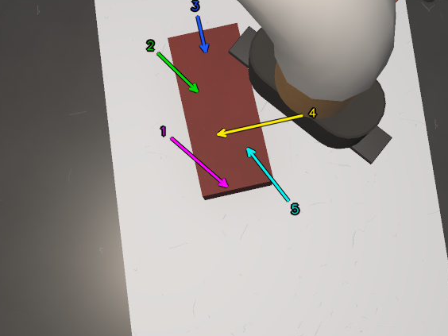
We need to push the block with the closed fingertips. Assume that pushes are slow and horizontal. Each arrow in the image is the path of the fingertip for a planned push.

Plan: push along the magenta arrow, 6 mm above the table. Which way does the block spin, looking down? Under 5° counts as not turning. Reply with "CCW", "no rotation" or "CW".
CCW
